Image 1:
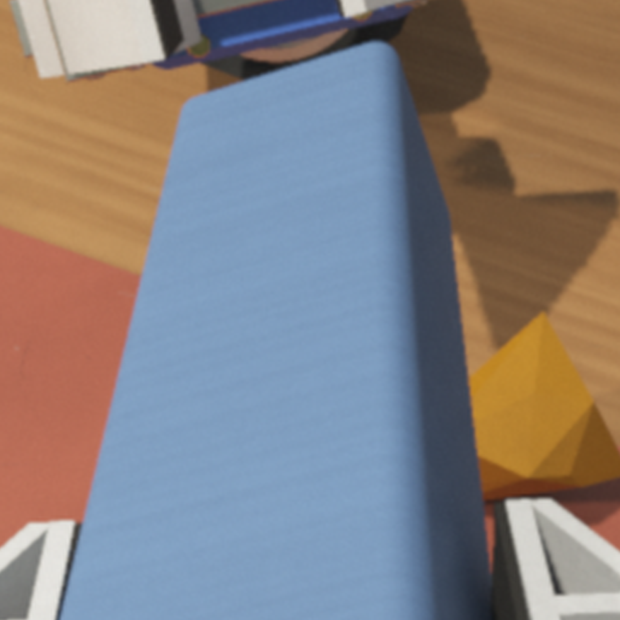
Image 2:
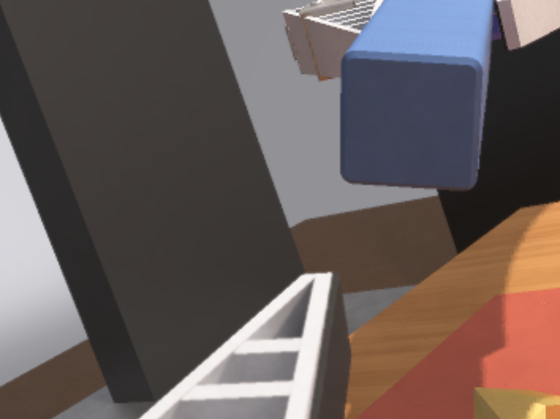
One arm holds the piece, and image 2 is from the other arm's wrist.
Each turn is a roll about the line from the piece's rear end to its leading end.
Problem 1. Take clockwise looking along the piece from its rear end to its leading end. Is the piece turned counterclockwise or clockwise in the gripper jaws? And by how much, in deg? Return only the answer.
counterclockwise, 16 degrees
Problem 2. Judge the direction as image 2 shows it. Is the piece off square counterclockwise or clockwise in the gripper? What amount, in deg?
clockwise, 16 degrees
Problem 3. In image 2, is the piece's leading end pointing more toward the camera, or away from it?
toward
